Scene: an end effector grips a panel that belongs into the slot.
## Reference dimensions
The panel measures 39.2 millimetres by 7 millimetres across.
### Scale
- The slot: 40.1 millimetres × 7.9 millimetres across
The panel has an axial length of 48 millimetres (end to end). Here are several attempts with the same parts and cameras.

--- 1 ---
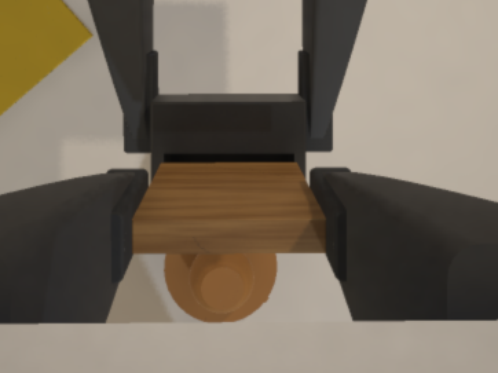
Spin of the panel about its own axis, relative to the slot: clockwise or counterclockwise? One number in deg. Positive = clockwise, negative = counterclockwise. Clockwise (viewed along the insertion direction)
0.0
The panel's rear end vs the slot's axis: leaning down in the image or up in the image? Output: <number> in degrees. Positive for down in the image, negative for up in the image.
0.0
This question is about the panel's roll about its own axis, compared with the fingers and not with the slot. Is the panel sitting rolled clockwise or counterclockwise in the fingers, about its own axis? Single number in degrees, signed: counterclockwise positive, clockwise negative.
0.0
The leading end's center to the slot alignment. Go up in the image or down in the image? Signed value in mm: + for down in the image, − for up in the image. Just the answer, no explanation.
0
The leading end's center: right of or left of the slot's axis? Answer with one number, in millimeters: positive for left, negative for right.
0
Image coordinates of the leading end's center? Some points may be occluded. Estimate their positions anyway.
(229, 174)
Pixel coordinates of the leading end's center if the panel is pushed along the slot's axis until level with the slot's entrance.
(228, 166)

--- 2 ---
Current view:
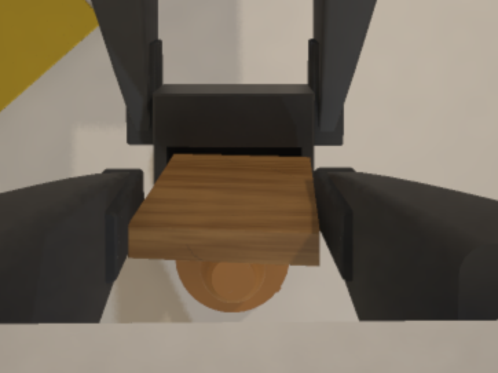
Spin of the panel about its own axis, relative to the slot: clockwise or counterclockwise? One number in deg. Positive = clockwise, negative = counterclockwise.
0.0
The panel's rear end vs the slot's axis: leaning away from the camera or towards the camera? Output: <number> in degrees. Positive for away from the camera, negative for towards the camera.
+3.5
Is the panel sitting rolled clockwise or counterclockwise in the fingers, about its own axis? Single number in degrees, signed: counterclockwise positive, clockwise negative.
+0.3
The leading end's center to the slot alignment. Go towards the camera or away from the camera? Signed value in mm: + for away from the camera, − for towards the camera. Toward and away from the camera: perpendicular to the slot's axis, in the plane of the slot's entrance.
-1
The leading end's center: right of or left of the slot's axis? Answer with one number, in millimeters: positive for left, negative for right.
-2
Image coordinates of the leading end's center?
(241, 167)
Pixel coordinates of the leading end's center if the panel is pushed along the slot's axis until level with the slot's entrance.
(241, 163)

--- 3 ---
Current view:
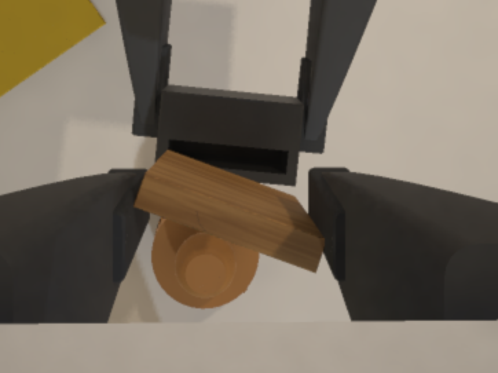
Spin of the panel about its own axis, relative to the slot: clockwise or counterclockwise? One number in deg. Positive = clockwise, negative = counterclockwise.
+14.2
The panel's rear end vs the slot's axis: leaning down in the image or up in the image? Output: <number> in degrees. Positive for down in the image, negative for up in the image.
-6.6
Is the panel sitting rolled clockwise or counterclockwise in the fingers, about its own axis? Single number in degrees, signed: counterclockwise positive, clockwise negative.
-20.0
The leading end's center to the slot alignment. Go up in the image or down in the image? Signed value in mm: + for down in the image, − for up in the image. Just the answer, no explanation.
-2
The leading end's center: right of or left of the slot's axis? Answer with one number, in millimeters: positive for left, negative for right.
0
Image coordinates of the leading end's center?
(226, 184)
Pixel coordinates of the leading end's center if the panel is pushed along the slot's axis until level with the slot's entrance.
(227, 164)

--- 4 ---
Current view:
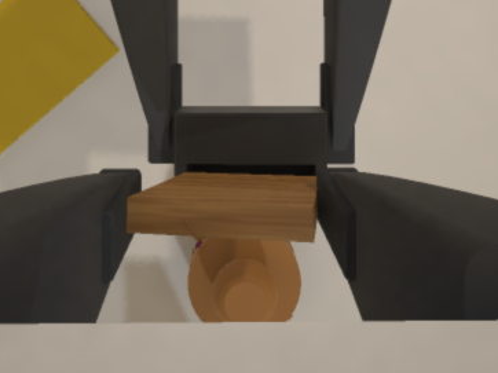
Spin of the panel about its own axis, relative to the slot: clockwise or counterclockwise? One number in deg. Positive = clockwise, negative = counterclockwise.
0.0
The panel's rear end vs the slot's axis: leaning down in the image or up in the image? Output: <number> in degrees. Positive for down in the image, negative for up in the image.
-6.0
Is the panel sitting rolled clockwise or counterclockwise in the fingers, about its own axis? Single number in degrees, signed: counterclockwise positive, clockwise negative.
-0.8
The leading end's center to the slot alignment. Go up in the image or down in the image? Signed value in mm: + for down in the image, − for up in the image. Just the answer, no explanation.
0
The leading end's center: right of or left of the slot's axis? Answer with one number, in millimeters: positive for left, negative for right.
0
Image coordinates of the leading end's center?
(250, 186)
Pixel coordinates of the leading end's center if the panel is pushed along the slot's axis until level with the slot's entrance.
(251, 176)

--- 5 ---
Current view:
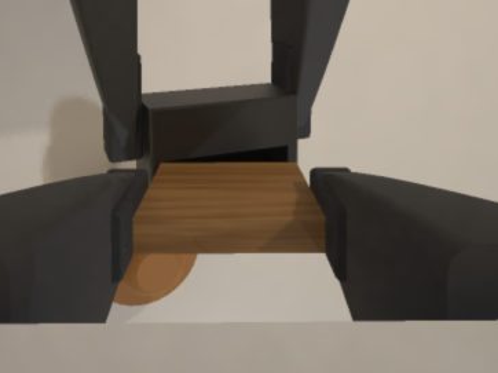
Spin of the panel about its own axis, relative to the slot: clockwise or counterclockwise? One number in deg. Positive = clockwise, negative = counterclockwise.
+1.3
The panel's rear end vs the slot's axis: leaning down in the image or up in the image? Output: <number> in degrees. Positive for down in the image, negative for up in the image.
-5.3
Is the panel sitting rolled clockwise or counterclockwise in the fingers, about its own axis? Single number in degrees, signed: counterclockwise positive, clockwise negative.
0.0
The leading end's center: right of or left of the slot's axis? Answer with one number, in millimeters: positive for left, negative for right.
+3
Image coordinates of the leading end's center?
(229, 174)
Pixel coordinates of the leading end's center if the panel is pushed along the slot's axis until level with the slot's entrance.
(220, 166)

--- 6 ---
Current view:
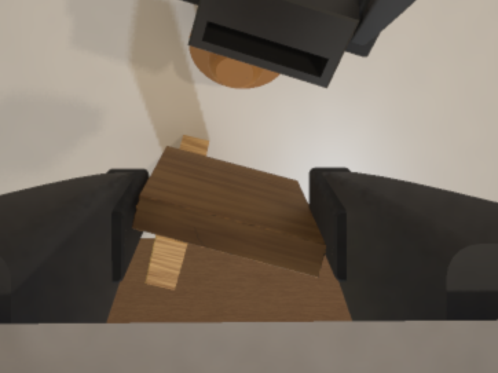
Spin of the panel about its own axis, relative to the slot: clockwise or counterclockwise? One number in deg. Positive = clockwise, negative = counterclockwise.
-2.2
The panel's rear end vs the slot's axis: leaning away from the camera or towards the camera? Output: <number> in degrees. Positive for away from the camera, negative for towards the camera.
-33.4
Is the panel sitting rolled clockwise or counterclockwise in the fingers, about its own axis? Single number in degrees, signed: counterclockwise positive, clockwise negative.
-15.3
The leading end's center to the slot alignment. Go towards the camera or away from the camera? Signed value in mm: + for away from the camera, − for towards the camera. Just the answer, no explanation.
-22
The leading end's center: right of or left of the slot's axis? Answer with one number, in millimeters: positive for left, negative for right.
+3
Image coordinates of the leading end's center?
(229, 174)
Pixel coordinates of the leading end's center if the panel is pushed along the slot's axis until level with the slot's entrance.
(245, 100)
